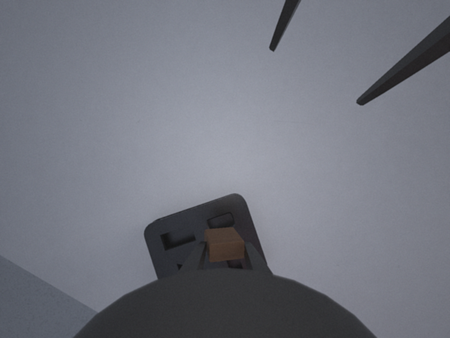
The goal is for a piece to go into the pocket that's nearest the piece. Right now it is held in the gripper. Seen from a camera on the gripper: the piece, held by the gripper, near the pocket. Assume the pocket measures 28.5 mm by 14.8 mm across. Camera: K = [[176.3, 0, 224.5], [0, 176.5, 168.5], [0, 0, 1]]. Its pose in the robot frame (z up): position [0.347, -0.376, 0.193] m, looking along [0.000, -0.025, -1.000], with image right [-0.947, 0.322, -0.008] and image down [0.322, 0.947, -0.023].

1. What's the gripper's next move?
Tilt the piece's back end 14 deg left, pivoting on its leading end. Twist it 19 deg counterclockwise, as seen from its back end. Then guide it straight in.
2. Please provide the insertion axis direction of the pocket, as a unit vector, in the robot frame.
[0.00, 0.00, -1.00]
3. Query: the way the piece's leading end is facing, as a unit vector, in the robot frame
[0.21, -0.14, -0.97]
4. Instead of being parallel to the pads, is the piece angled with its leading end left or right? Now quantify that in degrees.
14 deg left
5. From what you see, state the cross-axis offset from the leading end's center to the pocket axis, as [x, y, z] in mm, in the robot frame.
[0.0, 0.0, 0.0]
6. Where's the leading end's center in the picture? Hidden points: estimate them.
(219, 235)
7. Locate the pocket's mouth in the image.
(220, 223)
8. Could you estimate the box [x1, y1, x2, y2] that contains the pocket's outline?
[206, 212, 234, 233]
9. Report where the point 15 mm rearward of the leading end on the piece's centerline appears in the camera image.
(223, 242)
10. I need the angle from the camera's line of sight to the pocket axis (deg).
16
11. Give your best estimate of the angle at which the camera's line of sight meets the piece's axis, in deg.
26
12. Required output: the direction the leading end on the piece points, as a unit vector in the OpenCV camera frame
[-0.24, -0.04, 0.97]
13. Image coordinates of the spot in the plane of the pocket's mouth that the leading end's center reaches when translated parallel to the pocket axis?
(220, 223)
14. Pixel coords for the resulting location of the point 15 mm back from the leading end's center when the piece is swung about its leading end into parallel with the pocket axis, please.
(218, 241)
